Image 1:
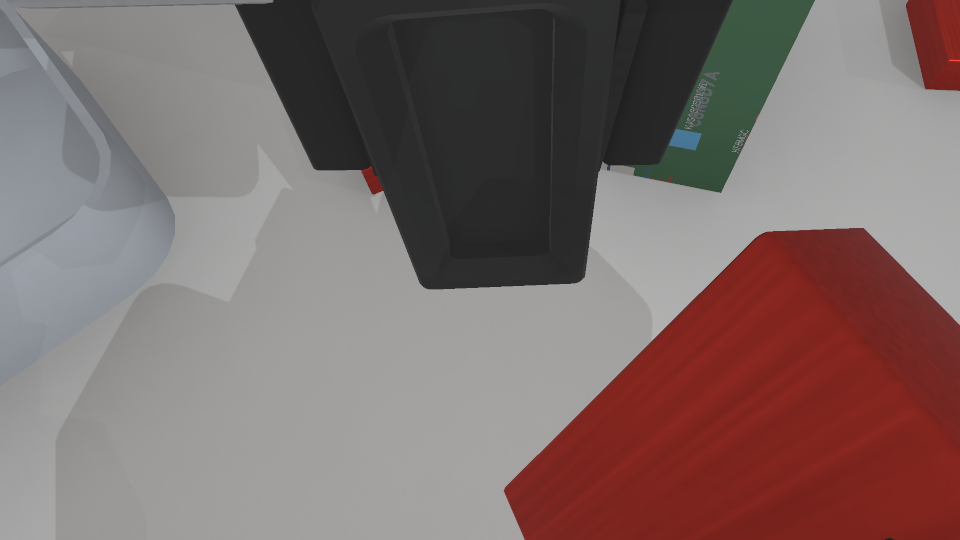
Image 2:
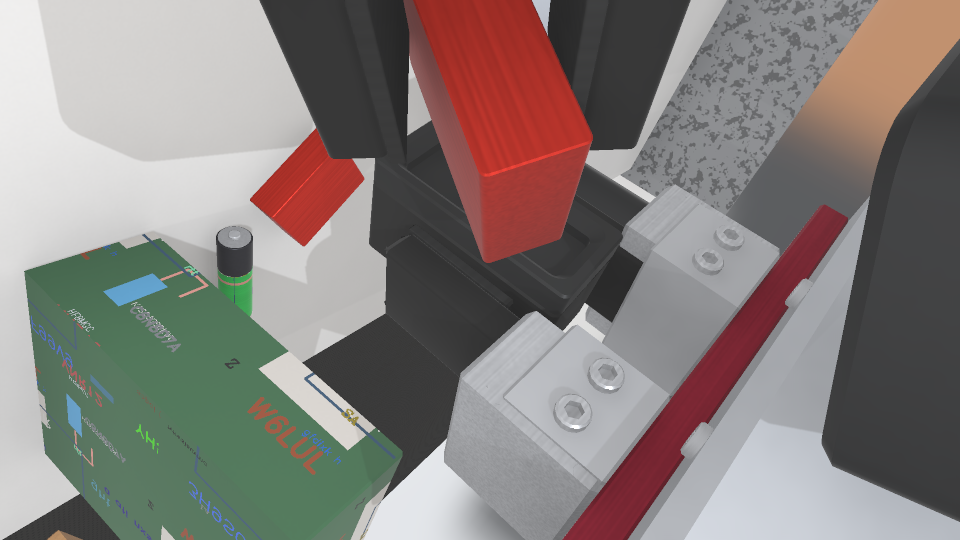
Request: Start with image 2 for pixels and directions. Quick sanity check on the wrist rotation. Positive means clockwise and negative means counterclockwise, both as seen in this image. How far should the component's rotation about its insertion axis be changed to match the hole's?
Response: -31°
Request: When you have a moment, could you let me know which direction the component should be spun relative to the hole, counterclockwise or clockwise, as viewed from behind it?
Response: Counterclockwise
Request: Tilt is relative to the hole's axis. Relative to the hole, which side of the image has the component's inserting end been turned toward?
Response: Right
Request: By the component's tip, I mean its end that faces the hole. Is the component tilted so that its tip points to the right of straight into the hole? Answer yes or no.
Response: yes
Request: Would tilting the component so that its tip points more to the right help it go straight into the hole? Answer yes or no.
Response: no
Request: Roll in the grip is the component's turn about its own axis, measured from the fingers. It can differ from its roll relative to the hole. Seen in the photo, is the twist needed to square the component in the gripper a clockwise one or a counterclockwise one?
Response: It's a clockwise twist.
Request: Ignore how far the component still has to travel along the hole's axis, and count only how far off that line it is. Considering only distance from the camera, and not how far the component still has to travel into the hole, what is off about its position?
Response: It is too close to the camera
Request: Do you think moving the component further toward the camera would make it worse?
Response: Yes
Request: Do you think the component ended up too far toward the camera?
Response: Yes
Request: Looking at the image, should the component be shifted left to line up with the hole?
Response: No
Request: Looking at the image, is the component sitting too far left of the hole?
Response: Yes
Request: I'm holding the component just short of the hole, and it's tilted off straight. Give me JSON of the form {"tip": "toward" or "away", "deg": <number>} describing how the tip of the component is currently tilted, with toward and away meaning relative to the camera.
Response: {"tip": "away", "deg": 22}
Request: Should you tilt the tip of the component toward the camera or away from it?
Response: toward
